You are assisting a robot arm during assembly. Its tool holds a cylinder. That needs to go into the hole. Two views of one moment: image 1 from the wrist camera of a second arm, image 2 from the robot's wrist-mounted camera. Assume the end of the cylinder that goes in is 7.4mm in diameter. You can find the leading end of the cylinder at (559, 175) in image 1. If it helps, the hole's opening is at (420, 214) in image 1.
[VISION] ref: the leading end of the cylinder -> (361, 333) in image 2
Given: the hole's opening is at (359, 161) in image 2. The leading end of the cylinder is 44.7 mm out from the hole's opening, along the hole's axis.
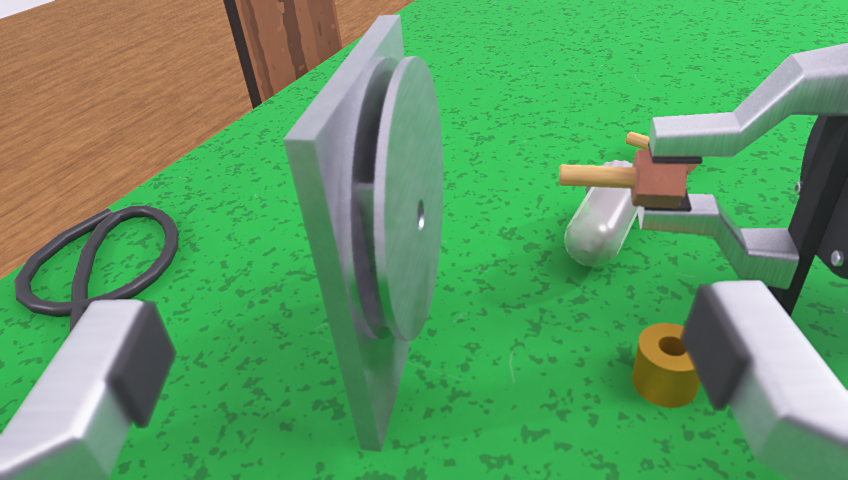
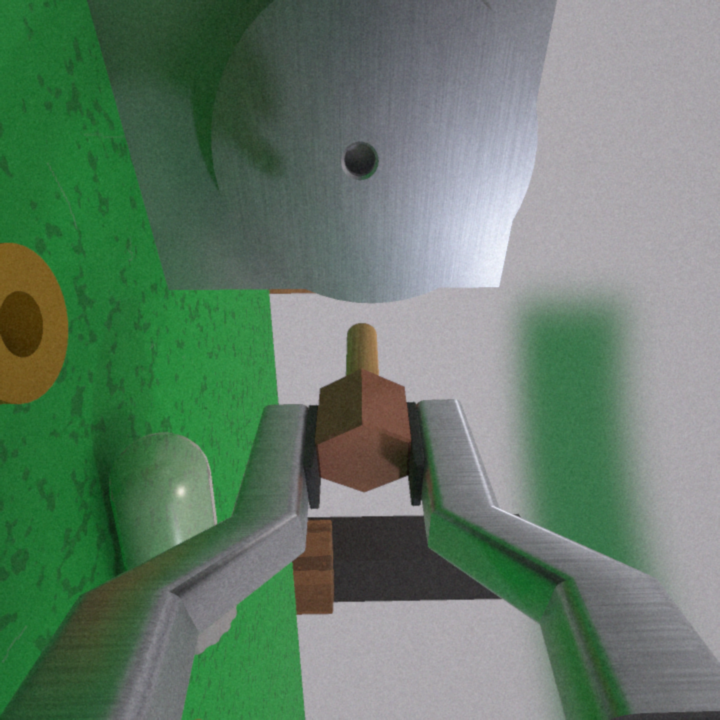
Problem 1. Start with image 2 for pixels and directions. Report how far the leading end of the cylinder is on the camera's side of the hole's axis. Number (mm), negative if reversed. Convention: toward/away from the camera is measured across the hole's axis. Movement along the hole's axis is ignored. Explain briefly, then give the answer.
Image 2: leading end at (361, 333), hole at (359, 161)
Image 1: leading end at (559, 175), hole at (420, 214)
Let g be the gap along the axis, d the offset away from image 2's camera, and s the offset to the right in image 2
s ≈ -1.5 mm
In image 2 it looks 39.4 mm out along the axis: 0.29 g + 0.96 d + 0.02 s = 39.4
In image 1 it looks 48.4 mm out along the axis: 0.98 g + 0.16 d - 0.12 s = 48.4
Solving: g = 44.7 mm, d = 27.6 mm
Answer: -27.6
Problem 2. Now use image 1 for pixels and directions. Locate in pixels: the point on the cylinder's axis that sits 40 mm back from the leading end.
(679, 179)
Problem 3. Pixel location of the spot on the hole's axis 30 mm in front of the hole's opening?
(512, 217)
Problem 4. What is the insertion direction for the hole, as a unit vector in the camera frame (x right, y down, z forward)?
[-0.98, -0.04, 0.19]
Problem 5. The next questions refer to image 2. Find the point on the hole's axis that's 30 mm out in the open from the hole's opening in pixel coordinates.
(362, 201)
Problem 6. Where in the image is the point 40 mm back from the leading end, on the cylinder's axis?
(363, 458)
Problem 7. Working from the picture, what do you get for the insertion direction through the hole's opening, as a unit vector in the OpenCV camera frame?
[-0.02, -0.63, 0.78]
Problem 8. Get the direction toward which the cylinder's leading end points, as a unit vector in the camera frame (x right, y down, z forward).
[0.00, -0.61, 0.79]
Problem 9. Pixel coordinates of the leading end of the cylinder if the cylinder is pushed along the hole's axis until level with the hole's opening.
(358, 251)
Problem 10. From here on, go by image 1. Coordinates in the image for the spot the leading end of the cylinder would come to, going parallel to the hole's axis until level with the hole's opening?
(434, 172)
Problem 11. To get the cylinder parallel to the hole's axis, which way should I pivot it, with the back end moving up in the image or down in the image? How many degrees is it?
Up, 1 degree
